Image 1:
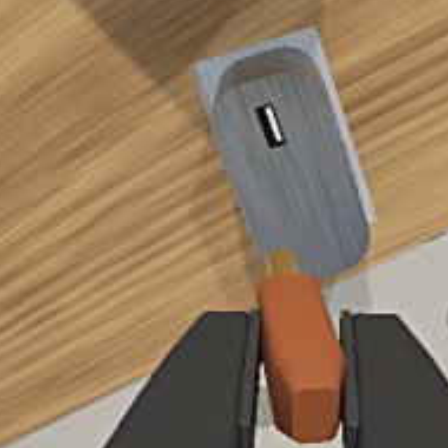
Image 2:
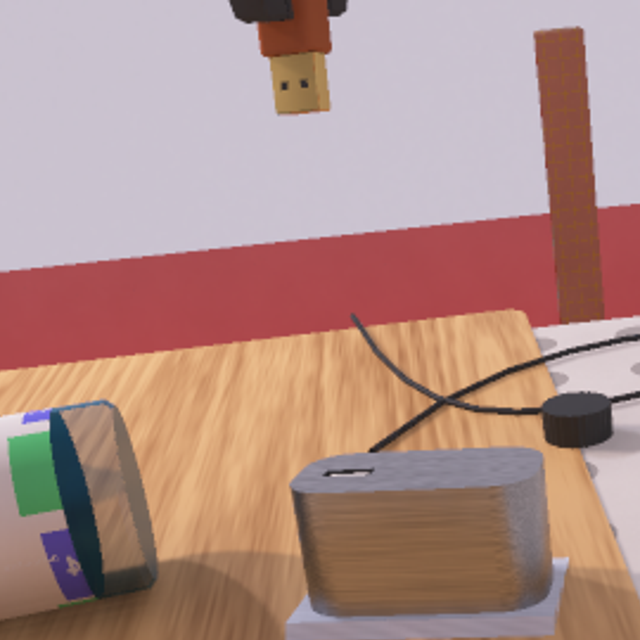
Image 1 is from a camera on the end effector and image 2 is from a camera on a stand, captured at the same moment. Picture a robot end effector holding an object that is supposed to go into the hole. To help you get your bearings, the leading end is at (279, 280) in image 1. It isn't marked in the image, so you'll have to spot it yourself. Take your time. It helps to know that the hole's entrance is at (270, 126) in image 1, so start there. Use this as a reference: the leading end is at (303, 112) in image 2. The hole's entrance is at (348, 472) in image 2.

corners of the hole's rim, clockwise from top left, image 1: (254, 108), (271, 102), (286, 144), (269, 149)
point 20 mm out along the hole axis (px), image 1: (270, 150)
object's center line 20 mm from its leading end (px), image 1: (294, 337)
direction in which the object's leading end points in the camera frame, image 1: [-0.12, -0.51, 0.85]
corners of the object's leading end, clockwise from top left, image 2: (275, 114), (319, 109), (331, 110), (287, 115)
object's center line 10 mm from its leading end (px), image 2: (297, 64)
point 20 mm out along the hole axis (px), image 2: (336, 394)
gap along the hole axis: 84 mm
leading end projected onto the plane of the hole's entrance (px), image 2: (357, 471)
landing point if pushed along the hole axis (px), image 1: (274, 132)

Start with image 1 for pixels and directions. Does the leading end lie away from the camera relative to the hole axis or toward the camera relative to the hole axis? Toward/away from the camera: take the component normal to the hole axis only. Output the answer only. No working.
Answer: away

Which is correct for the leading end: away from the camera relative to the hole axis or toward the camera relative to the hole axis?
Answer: away

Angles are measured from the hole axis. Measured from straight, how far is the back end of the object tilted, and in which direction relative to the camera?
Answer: 1.8°, toward the camera

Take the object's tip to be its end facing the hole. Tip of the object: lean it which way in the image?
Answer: Right

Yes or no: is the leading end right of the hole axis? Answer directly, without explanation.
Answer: yes

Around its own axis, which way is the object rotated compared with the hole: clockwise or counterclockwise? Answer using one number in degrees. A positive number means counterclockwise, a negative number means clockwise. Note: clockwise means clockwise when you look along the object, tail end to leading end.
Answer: -18.5

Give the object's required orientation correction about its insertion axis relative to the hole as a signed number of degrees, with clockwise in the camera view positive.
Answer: -18.5°

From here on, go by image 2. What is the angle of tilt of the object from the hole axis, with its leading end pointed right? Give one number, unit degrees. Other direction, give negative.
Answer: -2.0
